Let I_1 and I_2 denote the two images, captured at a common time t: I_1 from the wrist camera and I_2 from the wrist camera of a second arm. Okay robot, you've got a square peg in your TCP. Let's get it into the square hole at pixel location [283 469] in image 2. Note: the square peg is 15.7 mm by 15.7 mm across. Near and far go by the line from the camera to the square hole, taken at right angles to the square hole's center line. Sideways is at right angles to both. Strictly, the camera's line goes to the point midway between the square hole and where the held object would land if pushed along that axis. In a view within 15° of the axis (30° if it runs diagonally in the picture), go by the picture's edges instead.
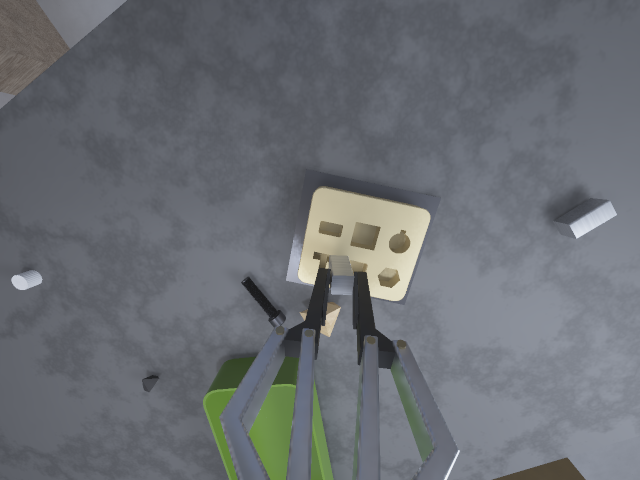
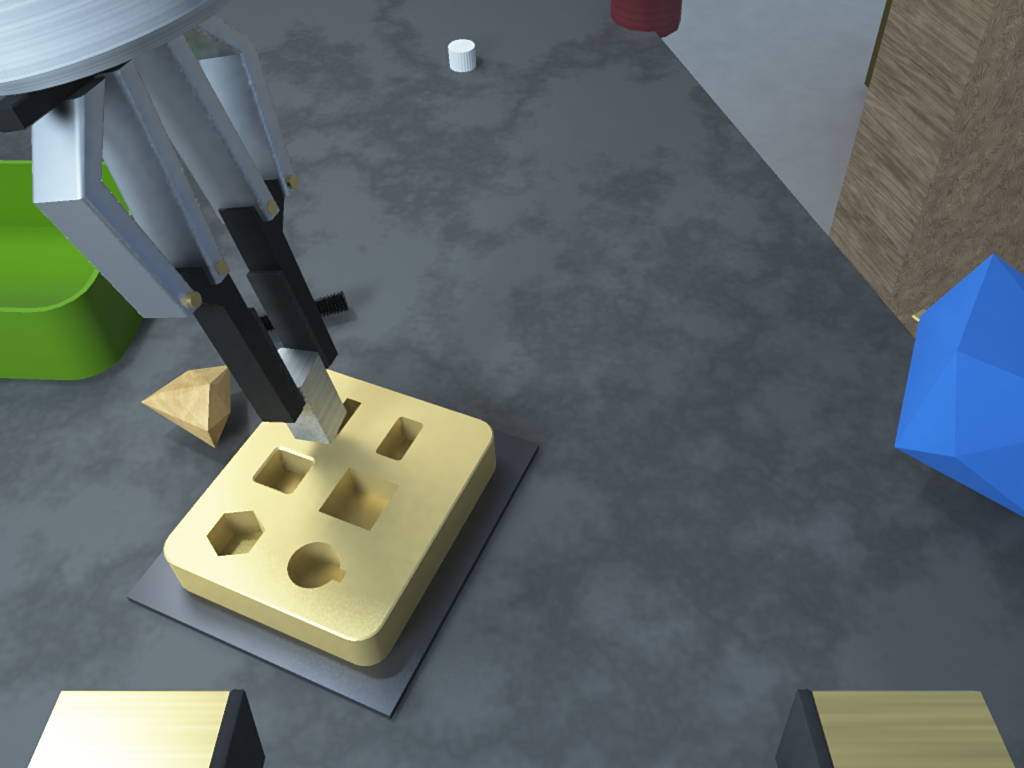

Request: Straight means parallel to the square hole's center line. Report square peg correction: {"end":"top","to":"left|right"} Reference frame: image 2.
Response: {"end":"top","to":"right"}
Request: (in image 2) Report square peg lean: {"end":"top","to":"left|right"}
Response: {"end":"top","to":"left"}
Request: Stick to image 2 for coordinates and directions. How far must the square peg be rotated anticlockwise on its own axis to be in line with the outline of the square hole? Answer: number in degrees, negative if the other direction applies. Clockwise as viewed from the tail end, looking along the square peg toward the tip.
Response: -8.0
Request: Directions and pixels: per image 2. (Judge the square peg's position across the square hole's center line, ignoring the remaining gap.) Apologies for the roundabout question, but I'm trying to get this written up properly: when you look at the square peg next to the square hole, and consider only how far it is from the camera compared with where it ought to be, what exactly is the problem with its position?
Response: It's too far from the camera
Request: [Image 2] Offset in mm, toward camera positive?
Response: -7.3 mm
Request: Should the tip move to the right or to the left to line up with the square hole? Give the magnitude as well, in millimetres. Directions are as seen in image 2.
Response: 17.3 mm left
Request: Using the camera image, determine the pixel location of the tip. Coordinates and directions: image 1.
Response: (338, 263)
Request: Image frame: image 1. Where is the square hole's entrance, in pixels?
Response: (355, 271)
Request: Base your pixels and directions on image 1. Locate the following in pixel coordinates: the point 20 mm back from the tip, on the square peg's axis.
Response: (340, 276)
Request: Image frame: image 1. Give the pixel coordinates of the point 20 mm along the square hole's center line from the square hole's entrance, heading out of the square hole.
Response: (358, 280)
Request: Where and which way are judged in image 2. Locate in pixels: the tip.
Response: (320, 424)
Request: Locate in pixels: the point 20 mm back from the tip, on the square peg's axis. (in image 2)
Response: (302, 390)
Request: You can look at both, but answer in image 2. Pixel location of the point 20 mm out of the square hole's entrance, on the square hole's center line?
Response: (271, 435)
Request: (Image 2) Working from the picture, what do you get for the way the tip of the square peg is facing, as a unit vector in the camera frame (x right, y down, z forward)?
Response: [0.16, 0.63, 0.76]
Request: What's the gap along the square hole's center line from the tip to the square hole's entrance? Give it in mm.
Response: 9.3 mm
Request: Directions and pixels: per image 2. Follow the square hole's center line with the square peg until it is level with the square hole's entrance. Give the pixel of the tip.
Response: (325, 440)
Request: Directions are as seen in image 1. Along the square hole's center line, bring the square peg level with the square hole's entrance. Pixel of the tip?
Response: (337, 260)
